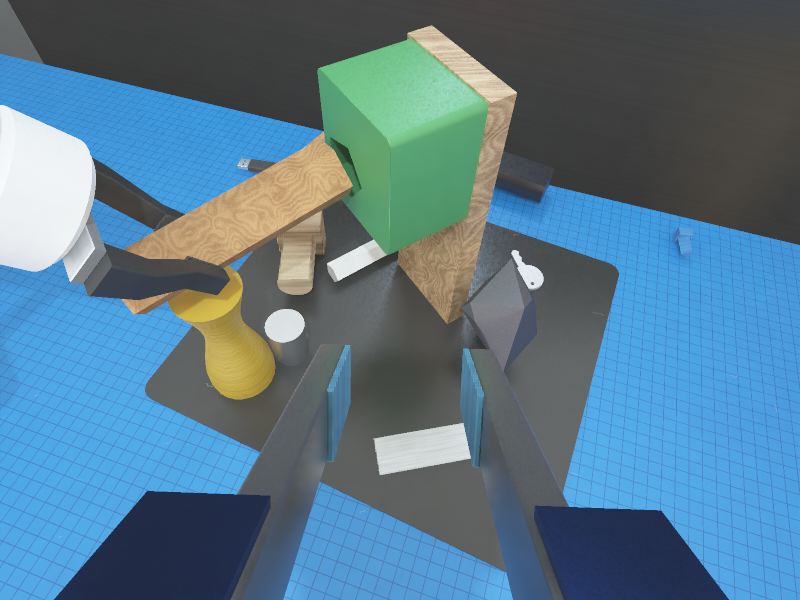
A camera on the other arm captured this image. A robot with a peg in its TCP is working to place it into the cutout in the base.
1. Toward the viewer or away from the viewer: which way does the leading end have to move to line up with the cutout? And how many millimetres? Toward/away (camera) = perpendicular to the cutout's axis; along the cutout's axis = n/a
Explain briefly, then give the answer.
Leading end at (337, 167), cutout at (344, 168)
Gap along the axis ≈ 3.7 mm
Pushed straight in, it lands at (342, 165)
Its miss has a component of 1.2 px away from the viewer
Scale that way ≈ 0.53 px/mm
Offset = 1.2 / 0.53 = 2.3 mm
Final answer: Toward, 2.3 mm

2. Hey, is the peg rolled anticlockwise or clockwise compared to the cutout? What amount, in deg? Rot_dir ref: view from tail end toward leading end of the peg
Anticlockwise, 2°

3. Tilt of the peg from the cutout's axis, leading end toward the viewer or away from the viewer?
Toward

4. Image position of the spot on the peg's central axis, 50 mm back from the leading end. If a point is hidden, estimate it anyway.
(267, 207)

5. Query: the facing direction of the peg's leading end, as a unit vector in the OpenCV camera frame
[0.83, -0.53, 0.17]

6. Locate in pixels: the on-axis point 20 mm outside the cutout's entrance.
(316, 179)

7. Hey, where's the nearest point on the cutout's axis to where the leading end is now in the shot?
(339, 170)
